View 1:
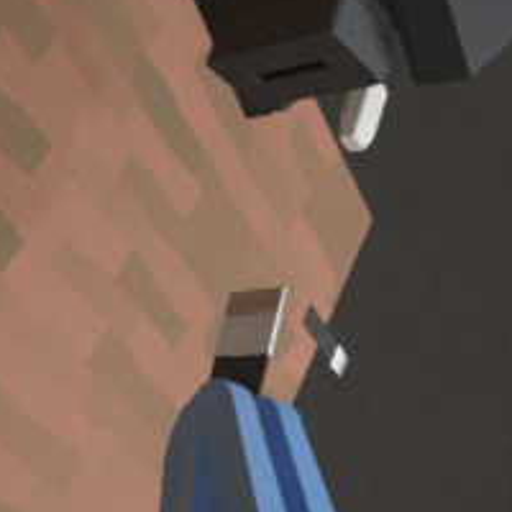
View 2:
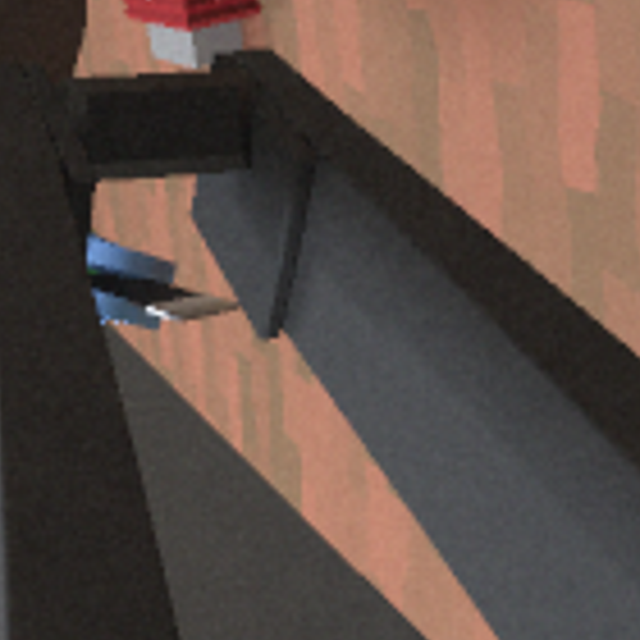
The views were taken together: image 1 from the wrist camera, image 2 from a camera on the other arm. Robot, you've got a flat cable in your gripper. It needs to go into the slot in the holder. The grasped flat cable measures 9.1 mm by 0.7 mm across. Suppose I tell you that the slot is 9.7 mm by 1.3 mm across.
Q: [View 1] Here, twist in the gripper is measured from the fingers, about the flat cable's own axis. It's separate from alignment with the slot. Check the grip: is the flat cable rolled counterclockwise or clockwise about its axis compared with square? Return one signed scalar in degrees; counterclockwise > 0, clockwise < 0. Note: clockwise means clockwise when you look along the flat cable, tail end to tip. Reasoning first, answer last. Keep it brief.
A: Across its tip, its midline runs from [231, 293] to [285, 287]
Square in the fingers, that would run from [241, 299] to [275, 281]
So it's rolled about 24° clockwise
=> -24

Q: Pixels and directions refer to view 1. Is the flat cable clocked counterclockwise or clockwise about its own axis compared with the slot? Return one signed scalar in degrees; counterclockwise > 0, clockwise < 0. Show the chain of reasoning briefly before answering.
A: Across its tip, its midline runs from [231, 293] to [285, 287]
Matched to the slot, that would run from [233, 294] to [283, 286]
So it's rolled about 4° clockwise
=> -4

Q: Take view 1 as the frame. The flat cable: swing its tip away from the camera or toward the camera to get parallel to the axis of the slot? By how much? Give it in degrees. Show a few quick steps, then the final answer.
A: If it were straight, the flat cable would be seen about 74° from end-on
It's seen about 65° from end-on
Its tail end leans 74 - 65 = 9° toward the camera, so its tip points away from the camera
=> Toward, 9 degrees

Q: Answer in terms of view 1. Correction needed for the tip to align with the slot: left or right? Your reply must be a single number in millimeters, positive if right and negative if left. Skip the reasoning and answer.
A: -4.4

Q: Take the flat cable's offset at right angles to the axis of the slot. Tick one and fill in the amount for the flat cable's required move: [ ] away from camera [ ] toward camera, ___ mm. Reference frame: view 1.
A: Toward camera, 29.2 mm

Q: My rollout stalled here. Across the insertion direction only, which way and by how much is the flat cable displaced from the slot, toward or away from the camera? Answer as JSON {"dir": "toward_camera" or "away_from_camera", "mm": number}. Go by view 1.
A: {"dir": "away_from_camera", "mm": 29.2}
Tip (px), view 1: [257, 290]
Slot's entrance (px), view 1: [289, 73]
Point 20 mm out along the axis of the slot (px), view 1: [235, 240]
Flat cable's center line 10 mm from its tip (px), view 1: [241, 356]
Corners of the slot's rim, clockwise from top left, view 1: [253, 77], [321, 62], [328, 69], [260, 83]
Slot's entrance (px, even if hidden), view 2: [100, 134]
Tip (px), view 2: [211, 313]
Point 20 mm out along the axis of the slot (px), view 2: [60, 140]
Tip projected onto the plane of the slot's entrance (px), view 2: [258, 325]
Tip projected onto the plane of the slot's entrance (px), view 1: [291, 185]

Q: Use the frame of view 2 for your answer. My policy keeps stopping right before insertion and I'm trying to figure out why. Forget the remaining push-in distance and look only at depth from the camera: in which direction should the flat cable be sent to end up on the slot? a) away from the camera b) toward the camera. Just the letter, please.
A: b

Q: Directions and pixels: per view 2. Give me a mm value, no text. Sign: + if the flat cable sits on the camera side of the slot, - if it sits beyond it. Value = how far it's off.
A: -22.1
